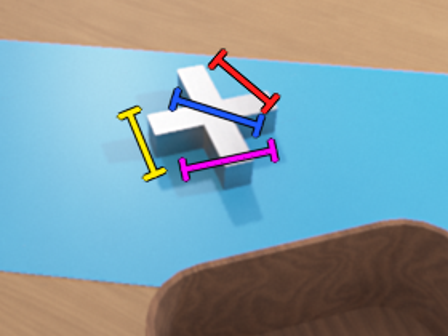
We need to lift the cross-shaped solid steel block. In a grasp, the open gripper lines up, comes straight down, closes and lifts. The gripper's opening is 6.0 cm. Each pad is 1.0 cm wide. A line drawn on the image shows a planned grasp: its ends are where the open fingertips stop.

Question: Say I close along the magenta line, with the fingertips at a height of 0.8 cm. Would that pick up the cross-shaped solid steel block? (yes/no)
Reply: yes
